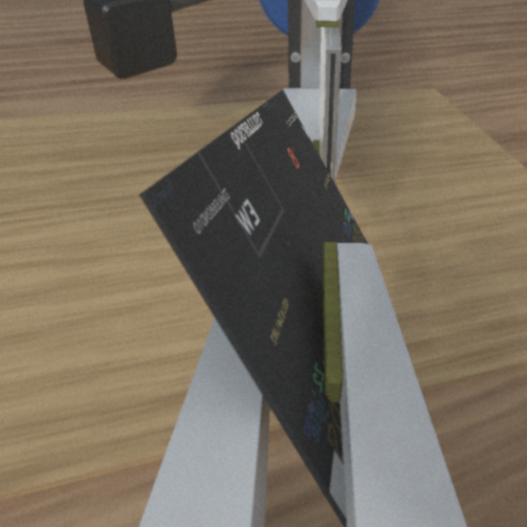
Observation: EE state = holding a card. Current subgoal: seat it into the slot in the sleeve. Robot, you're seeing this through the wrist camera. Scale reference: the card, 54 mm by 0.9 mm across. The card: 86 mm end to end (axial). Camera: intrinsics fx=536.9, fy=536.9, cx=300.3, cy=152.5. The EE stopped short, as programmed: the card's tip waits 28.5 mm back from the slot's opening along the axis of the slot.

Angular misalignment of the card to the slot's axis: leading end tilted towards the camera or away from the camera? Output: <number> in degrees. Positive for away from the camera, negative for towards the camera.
21

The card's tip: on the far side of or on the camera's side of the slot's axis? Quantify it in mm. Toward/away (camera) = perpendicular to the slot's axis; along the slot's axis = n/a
4 mm to the camera's side

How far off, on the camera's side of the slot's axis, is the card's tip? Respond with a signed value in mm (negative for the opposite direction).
4

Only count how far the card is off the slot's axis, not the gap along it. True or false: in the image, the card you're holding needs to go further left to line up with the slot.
False

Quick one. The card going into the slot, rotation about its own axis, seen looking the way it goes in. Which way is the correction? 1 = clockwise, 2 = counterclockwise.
1

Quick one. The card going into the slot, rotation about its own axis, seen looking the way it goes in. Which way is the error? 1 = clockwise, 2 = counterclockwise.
2

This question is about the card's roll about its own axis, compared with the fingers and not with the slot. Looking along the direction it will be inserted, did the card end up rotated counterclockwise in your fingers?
Yes

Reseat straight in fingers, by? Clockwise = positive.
+30°

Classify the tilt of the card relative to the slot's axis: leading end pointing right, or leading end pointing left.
right
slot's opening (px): x=330, y=133
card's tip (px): x=330, y=177
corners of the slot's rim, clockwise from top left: x=330, y=56, x=335, y=56, x=329, y=197, x=325, y=197
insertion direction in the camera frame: [0.02, -0.57, 0.82]
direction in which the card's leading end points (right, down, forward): [0.15, -0.24, 0.96]
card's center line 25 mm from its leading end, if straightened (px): x=333, y=243
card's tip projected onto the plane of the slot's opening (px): x=327, y=123
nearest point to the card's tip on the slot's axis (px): x=333, y=188
